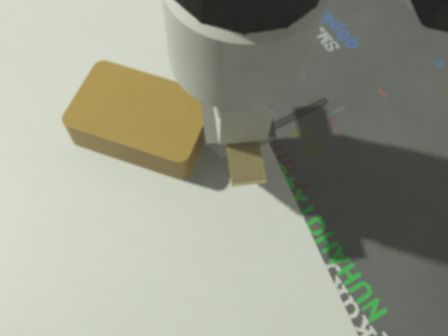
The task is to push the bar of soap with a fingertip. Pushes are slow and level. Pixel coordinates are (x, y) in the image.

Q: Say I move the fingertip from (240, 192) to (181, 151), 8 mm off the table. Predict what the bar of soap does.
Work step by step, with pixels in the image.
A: In the image, it goes mostly left.
The center of mass is at (141, 118). Projected to the push's height, it's at (142, 122).
The push's line passes through the center of mass.
Pushing left, through the center of mass, slides it with almost no turn.
Answer: It slides along with almost no turn.
